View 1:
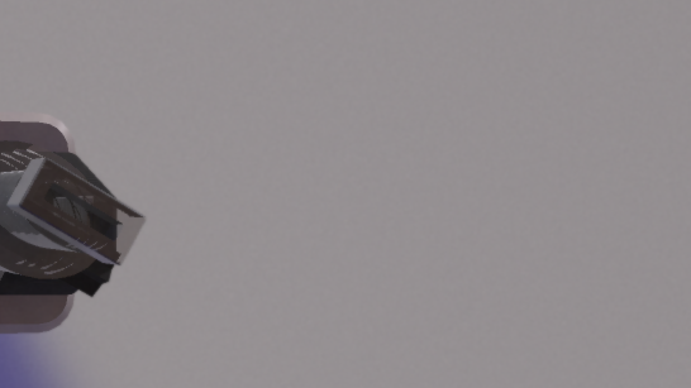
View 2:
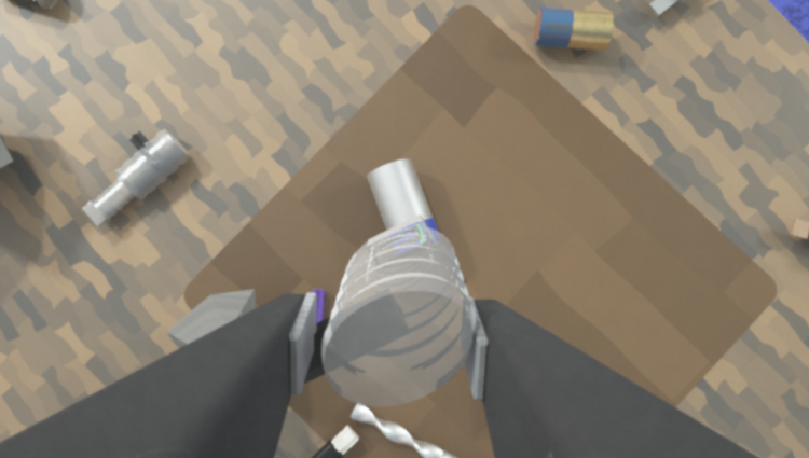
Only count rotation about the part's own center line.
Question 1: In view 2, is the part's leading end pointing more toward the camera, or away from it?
Away
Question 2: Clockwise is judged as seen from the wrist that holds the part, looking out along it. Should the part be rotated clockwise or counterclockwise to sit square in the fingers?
Clockwise
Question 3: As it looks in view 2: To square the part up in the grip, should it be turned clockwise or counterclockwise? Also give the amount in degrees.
29.1° clockwise
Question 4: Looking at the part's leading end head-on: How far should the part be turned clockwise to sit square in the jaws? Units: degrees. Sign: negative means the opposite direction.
-29.1
